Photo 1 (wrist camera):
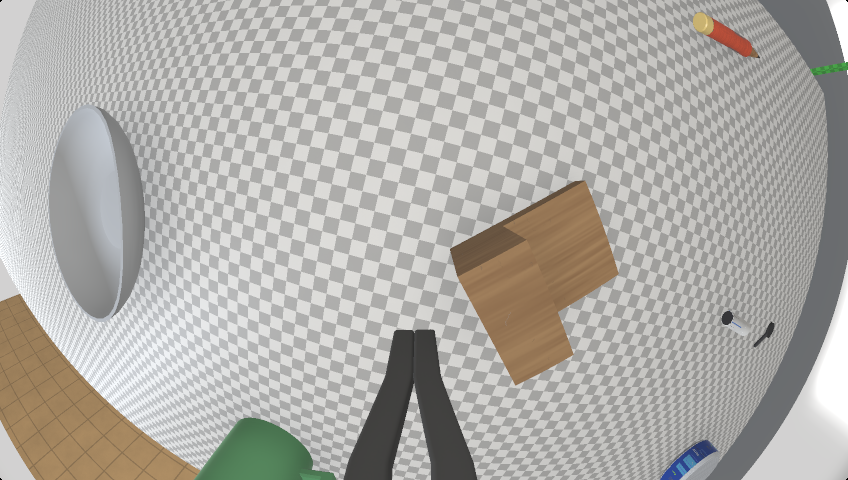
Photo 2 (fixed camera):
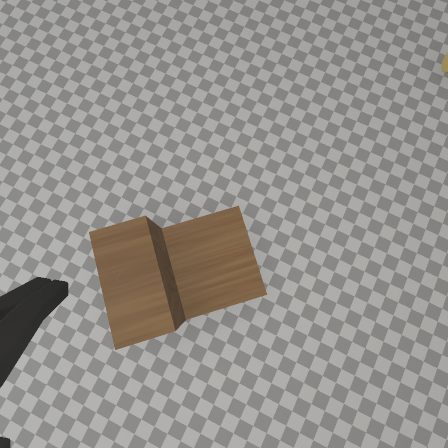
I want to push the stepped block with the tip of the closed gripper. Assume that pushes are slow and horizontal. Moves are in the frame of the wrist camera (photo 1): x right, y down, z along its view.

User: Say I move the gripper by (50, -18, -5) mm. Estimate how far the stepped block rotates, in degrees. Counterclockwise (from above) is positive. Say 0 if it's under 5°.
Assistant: 0

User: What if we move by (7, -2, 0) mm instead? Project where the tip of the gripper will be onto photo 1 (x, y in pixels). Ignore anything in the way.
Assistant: (430, 331)

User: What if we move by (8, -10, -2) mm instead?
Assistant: (433, 316)

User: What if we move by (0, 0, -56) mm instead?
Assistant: (409, 396)

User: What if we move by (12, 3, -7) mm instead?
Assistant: (443, 348)
